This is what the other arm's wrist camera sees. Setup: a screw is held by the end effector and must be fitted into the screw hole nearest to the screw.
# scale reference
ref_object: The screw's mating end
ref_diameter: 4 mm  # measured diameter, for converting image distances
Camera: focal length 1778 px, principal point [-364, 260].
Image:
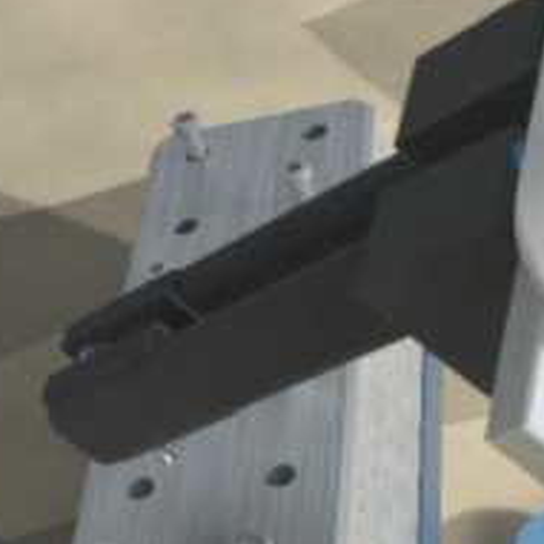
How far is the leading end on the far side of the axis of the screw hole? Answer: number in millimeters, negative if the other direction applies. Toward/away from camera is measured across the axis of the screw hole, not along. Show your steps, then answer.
Leading end at [171, 457], screw hole at [140, 488]
Gap along the axis ≈ 7.8 mm
Pushed straight in, it lands at [185, 486]
Its miss has a component of 15.5 px closer to the camera
Scale that way ≈ 3.82 px/mm
Offset = 15.5 / 3.82 = 4.1 mm
Final answer: -4.1
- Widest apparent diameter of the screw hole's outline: 30 px
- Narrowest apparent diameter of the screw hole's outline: 21 px
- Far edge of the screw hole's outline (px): [136, 479]
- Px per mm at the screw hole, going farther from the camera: 3.8
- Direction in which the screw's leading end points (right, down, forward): [0.61, 0.67, 0.41]
